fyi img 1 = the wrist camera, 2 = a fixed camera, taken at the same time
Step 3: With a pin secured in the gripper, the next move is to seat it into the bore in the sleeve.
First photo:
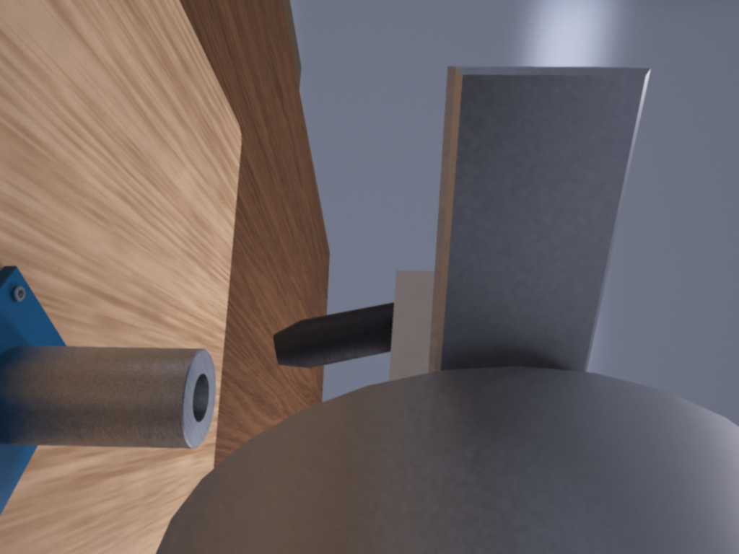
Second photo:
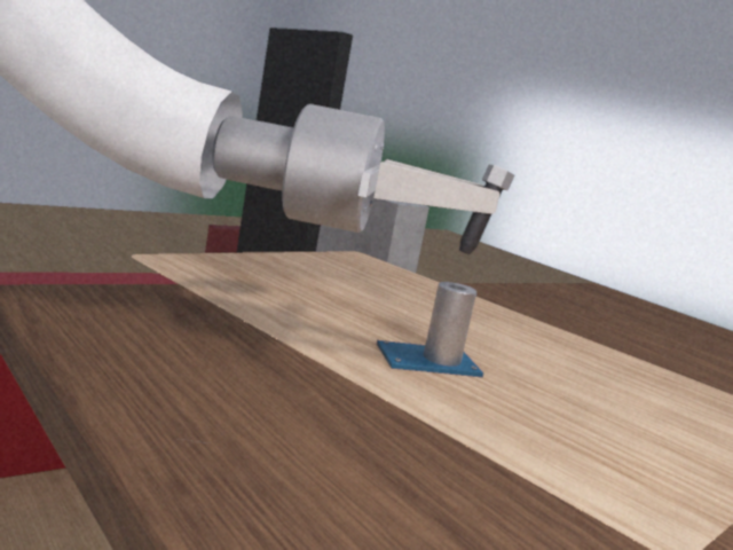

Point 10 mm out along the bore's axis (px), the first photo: (236, 398)
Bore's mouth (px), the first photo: (201, 397)
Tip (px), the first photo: (275, 349)
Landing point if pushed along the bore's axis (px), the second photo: (457, 282)
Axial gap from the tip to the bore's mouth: 22 mm

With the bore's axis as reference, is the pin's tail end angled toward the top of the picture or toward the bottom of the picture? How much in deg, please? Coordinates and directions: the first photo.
Up, 13°
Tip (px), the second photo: (464, 252)

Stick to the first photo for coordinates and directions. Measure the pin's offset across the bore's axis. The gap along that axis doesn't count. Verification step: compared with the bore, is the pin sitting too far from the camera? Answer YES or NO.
NO
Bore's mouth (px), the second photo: (457, 287)

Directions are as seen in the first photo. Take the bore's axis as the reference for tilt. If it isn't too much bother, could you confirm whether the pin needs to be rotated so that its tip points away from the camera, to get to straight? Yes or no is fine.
Yes

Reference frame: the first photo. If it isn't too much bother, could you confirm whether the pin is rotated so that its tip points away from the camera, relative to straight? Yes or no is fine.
No
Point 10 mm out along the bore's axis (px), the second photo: (460, 273)
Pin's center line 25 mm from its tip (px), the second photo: (479, 220)
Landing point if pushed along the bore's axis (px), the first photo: (194, 348)

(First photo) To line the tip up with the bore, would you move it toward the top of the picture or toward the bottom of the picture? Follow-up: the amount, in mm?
Down, 13 mm

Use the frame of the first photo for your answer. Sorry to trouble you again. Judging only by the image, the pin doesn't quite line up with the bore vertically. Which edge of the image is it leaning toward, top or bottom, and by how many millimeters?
Top, 13 mm

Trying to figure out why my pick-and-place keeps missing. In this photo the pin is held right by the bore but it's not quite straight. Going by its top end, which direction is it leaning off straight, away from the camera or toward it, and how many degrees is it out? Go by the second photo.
Away from the camera, 7°

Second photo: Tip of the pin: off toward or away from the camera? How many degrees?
Toward, 7°
